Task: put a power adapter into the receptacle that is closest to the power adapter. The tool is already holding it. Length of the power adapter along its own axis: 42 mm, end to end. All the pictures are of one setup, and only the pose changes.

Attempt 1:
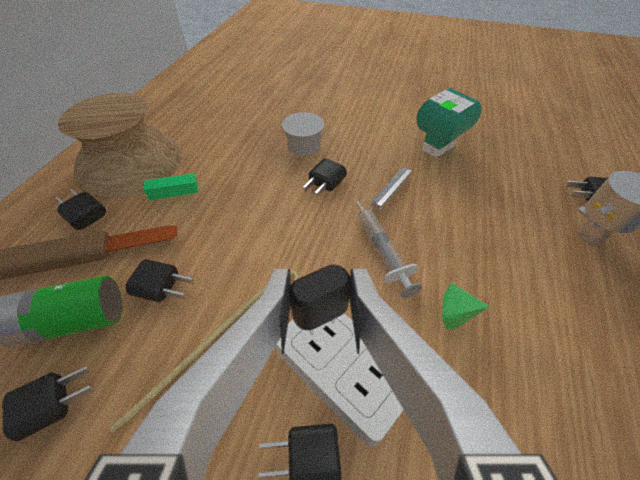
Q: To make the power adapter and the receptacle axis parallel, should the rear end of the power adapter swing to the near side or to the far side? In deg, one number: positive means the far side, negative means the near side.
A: 0
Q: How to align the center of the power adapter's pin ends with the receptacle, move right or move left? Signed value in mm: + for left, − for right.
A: -1.0
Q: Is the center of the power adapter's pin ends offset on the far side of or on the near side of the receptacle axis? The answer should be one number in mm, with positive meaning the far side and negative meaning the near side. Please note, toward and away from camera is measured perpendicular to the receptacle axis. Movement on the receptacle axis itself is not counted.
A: -4.7
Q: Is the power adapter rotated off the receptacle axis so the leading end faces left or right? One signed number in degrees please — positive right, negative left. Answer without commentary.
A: 0
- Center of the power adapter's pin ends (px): (320, 324)
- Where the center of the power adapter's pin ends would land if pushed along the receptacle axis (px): (320, 346)

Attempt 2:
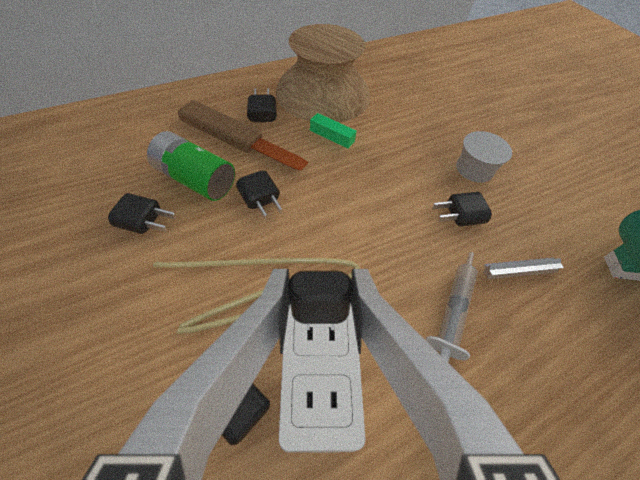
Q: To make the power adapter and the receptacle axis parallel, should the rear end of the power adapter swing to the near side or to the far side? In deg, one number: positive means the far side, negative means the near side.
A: -4
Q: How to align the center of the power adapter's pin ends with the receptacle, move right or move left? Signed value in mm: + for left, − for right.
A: -1.2
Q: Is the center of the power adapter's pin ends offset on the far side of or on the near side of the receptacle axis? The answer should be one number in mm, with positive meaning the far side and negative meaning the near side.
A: -3.0
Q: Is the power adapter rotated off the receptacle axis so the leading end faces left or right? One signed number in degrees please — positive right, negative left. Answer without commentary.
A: +4
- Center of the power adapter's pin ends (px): (320, 324)
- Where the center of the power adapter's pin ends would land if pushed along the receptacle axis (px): (318, 338)

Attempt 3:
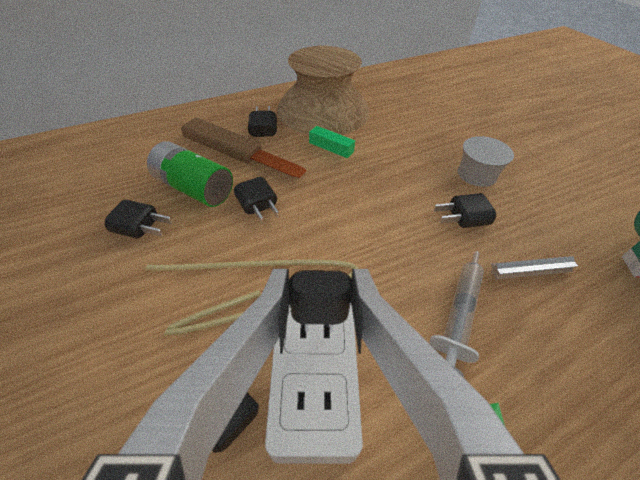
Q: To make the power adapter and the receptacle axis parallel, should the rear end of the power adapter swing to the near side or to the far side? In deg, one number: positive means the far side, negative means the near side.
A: 0
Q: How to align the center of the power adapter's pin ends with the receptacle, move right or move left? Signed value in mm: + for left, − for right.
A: +2.1
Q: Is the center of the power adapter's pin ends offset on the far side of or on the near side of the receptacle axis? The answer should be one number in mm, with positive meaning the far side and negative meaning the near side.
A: -1.3
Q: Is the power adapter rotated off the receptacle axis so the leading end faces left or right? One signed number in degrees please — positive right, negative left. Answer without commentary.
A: 0
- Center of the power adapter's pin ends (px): (319, 326)
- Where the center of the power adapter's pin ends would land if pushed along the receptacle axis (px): (318, 333)

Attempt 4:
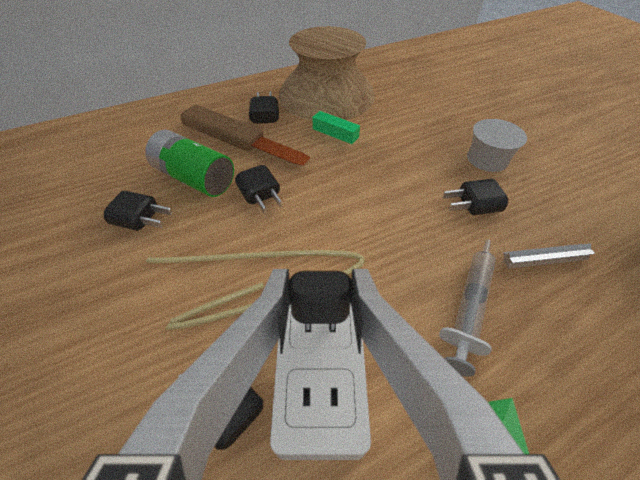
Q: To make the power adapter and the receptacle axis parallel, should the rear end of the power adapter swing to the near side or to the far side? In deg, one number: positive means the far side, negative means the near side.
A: 0
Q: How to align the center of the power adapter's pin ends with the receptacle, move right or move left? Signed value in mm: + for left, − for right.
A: 0.0
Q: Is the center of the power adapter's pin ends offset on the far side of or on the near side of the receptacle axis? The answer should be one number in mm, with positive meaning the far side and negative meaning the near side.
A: 0.0
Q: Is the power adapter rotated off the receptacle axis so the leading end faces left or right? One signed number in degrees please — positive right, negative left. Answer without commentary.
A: 0
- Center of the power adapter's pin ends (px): (320, 324)
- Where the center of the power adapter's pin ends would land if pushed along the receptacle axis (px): (320, 324)

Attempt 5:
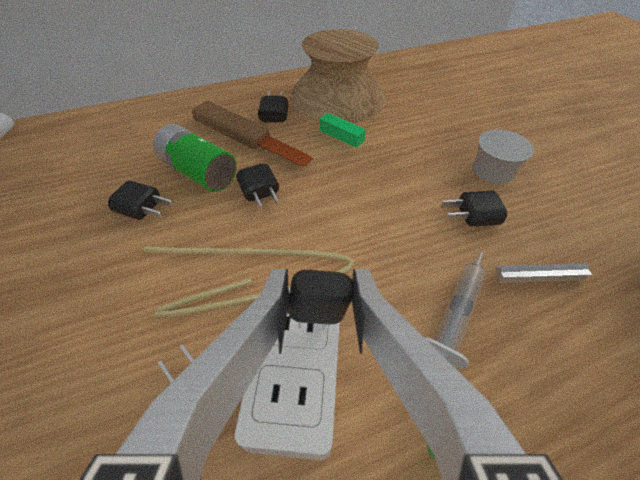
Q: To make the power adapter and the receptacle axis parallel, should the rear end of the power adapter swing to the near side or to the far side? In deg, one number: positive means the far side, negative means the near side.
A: +2
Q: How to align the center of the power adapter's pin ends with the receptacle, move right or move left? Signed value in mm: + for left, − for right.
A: +6.8
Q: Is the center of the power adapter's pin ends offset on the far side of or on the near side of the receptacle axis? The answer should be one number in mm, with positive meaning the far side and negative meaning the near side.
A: -1.8
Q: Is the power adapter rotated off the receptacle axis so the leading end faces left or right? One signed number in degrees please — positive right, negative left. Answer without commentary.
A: -9
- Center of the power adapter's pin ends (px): (311, 323)
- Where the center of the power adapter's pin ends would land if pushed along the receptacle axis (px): (311, 326)

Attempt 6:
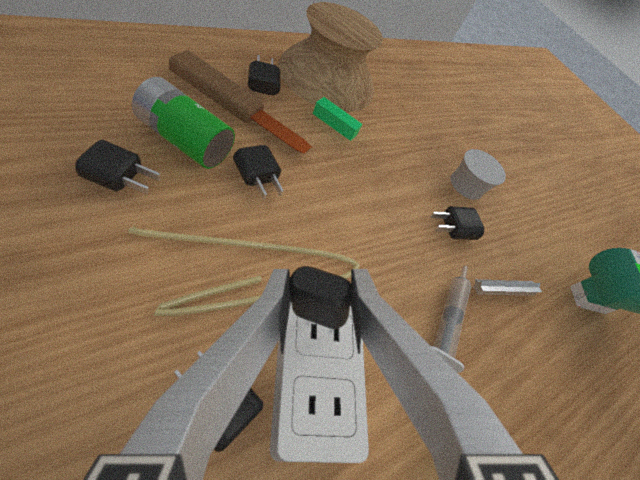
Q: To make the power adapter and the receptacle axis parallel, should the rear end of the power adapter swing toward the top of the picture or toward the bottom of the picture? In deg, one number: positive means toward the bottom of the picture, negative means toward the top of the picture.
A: +6
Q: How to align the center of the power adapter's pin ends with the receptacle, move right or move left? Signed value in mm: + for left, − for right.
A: -4.2
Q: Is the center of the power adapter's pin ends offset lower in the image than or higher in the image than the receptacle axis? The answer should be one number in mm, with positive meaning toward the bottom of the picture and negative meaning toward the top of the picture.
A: -2.5
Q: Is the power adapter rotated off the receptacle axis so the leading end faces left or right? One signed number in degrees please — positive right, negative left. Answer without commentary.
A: +17
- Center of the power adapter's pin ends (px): (320, 324)
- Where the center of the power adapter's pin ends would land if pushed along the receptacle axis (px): (317, 327)

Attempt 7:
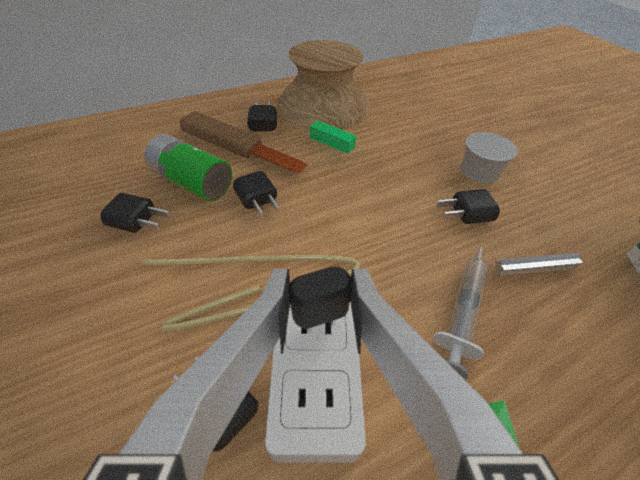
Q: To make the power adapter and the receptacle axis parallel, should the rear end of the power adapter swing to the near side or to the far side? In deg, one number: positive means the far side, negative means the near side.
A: +2
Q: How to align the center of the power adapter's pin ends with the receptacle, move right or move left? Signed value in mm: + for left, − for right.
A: +2.1
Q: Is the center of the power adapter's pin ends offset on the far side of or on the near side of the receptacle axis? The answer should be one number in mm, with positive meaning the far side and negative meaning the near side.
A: +0.3
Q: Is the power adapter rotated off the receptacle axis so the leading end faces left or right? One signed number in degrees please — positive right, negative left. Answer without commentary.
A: +2
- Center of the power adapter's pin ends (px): (320, 324)
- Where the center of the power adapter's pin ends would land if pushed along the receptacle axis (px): (320, 326)

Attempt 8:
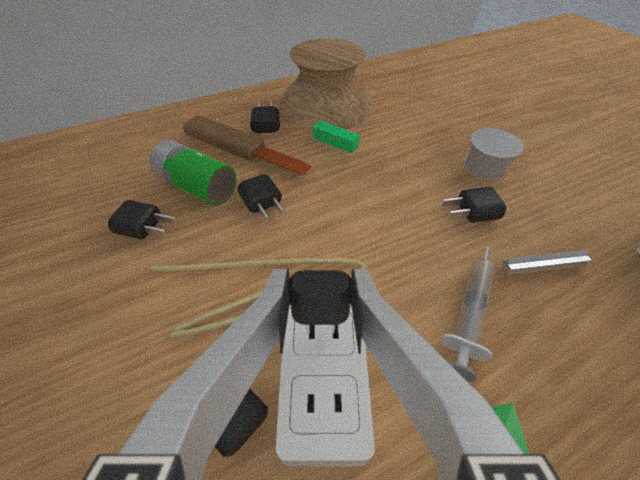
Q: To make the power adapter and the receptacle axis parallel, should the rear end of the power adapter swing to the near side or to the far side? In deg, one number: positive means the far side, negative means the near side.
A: -2
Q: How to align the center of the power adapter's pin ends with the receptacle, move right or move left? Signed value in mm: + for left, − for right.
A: -1.7
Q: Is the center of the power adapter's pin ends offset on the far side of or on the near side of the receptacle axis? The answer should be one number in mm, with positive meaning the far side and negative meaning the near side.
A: -0.1
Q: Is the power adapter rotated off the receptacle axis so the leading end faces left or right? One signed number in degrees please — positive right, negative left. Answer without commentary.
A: 0
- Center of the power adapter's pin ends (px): (320, 327)
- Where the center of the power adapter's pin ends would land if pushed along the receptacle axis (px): (320, 331)
